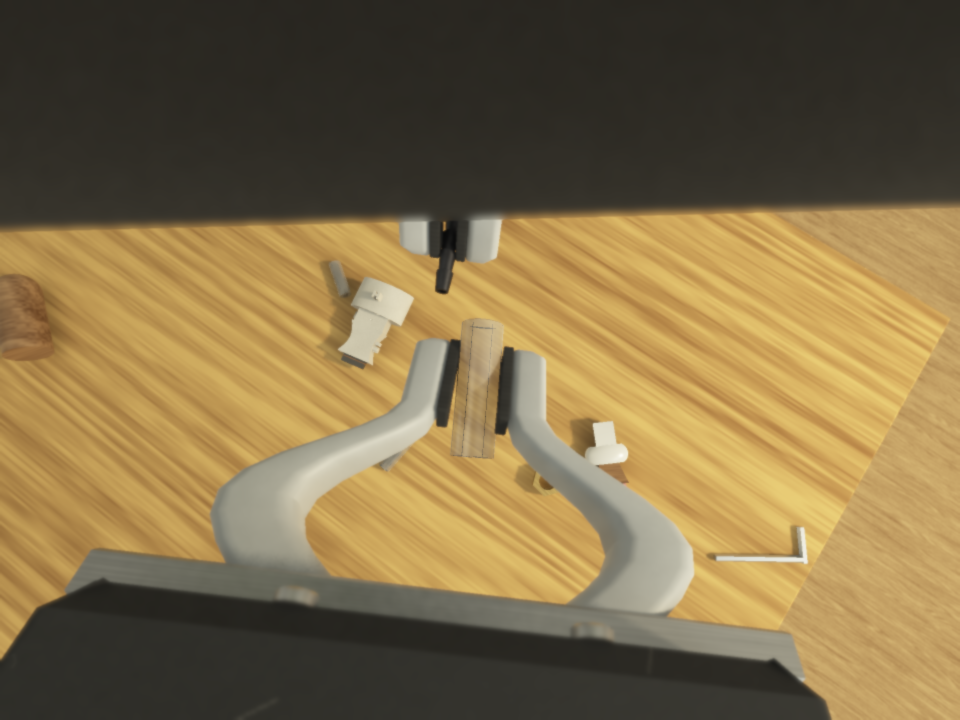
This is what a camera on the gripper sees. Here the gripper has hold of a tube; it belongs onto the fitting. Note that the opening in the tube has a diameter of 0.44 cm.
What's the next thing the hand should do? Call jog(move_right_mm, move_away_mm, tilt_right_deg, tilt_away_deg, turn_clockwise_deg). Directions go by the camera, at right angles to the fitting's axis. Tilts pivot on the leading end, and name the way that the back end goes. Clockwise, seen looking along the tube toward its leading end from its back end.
jog(-10.2, 4.2, -4, -4, 0)
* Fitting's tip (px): (441, 291)
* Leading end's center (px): (482, 323)
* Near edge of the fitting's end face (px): (441, 288)
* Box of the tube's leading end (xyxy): [462, 317, 503, 329]
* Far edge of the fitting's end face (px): (441, 294)
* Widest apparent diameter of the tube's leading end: 42 px
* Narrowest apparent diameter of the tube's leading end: 11 px
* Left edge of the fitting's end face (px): (434, 290)
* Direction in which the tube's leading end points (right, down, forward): [0.08, -0.98, 0.16]
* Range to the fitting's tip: 10.8 cm
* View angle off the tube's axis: 75°
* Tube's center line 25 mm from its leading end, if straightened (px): (466, 438)
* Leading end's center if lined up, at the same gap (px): (436, 322)
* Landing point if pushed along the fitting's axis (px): (487, 292)
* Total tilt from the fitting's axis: 5°
